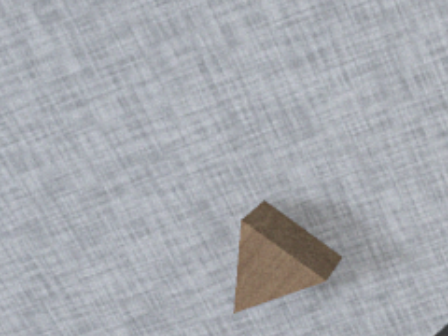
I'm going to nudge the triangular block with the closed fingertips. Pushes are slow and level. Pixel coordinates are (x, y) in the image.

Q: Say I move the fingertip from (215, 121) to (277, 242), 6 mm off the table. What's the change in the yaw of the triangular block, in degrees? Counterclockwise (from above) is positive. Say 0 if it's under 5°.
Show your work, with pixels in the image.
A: In the image, it goes mostly down.
The center of mass is at (277, 259). Projected to the push's height, it's at (282, 254).
The push's line passes through the center of mass.
Pushing down, through the center of mass, slides it with almost no turn.
Answer: 0
